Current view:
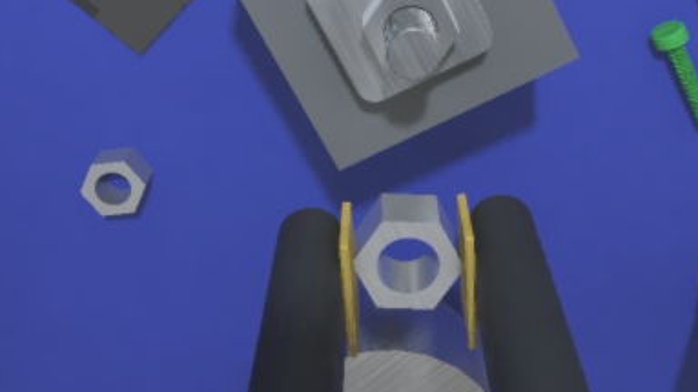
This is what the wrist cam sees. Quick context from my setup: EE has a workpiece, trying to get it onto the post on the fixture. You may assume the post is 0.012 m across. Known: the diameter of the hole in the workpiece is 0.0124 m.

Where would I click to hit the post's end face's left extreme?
[386, 57]
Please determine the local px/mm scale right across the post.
4.7
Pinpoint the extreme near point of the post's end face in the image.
[411, 29]
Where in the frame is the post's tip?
[413, 54]
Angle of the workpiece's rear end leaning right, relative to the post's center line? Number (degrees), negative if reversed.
0
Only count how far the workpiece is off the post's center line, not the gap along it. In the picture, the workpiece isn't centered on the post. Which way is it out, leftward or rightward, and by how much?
Leftward, 4.9 mm
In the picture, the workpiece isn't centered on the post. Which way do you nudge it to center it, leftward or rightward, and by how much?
Rightward, 4.9 mm
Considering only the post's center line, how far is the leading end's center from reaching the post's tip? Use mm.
10.9 mm
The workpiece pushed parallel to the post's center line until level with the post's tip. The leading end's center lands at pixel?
[404, 206]
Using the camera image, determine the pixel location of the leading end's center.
[406, 235]
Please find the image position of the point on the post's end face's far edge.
[416, 80]
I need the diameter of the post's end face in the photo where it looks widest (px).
55 px
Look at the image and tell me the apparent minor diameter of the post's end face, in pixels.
51 px
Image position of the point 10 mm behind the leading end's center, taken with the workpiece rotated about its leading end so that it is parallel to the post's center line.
[408, 265]
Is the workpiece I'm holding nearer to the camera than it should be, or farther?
It's farther than it should be.
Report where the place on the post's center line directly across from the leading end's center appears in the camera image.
[416, 75]
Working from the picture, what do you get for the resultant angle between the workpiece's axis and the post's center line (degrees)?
0 deg
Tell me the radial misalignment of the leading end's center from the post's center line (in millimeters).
35.6 mm
